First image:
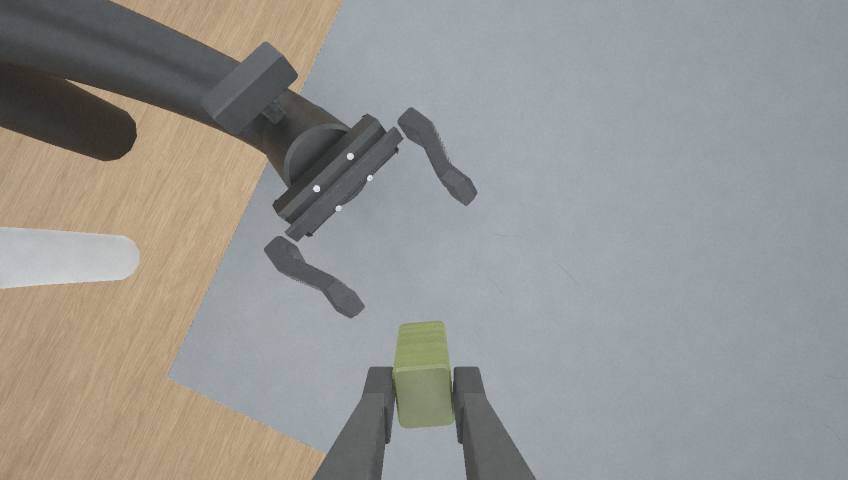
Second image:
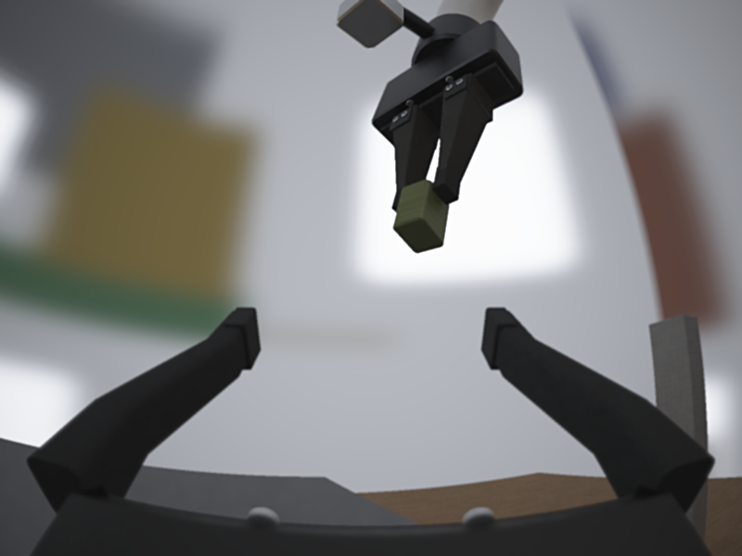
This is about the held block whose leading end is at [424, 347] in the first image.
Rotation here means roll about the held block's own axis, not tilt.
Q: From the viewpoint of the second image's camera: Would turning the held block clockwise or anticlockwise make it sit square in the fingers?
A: Anticlockwise
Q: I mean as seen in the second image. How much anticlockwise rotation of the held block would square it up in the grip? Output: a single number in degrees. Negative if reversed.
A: 6
